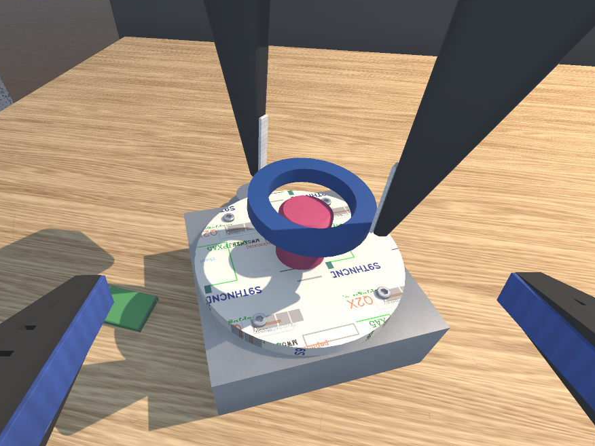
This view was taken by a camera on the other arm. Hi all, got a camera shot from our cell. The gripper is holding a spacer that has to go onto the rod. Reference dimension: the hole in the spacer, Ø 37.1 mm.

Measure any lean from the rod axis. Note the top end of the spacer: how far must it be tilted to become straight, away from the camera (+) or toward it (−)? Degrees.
3°

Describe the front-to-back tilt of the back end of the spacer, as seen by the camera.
Leaning toward the camera

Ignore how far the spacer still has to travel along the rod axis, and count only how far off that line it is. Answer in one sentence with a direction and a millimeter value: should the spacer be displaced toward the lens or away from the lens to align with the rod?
It should be displaced 3.7 mm away from the lens.

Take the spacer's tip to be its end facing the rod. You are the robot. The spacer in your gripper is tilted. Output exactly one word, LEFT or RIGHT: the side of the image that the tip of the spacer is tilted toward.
LEFT

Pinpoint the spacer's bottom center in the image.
(308, 209)

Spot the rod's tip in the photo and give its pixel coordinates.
(306, 209)

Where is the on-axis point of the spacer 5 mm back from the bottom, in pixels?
(310, 200)

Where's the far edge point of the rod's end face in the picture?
(308, 195)

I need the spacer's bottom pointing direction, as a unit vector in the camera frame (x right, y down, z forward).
[-0.07, 0.63, 0.77]

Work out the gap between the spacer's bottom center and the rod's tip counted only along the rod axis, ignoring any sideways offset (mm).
3.4

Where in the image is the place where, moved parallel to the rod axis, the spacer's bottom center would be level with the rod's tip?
(307, 215)

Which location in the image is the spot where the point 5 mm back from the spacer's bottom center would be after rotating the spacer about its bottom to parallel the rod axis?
(310, 200)
